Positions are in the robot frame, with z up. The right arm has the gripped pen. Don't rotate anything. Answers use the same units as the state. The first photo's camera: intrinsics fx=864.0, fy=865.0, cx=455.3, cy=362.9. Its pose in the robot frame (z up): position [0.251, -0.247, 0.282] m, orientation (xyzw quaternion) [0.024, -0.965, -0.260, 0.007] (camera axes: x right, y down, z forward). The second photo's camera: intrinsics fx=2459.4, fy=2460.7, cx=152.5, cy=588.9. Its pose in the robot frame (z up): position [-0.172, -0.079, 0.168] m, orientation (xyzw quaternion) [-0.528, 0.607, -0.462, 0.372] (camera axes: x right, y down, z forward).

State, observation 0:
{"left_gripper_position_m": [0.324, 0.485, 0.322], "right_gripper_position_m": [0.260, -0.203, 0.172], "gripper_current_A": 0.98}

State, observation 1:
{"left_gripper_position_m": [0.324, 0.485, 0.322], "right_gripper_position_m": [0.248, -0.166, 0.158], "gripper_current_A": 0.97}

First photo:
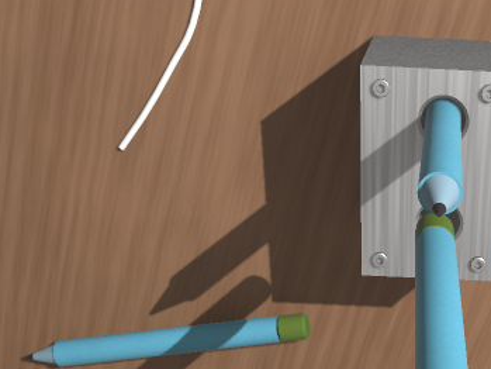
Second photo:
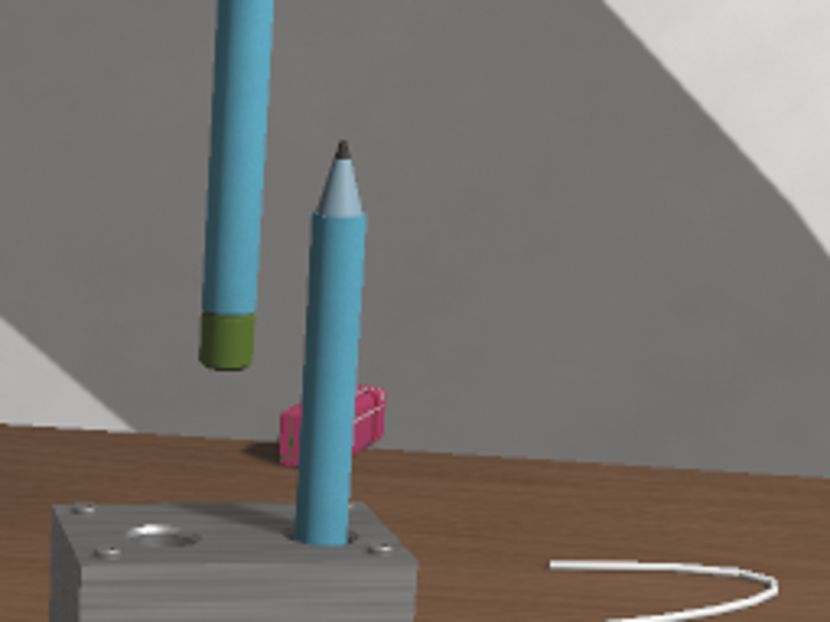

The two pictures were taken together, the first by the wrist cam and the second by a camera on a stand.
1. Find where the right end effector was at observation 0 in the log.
[0.260, -0.203, 0.172]

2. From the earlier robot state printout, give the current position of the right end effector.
[0.248, -0.166, 0.158]

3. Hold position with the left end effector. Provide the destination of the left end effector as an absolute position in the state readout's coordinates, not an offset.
[0.324, 0.485, 0.322]

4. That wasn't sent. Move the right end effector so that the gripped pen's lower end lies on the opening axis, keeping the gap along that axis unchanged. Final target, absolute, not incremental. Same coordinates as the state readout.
[0.247, -0.156, 0.158]

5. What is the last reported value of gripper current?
0.97 A
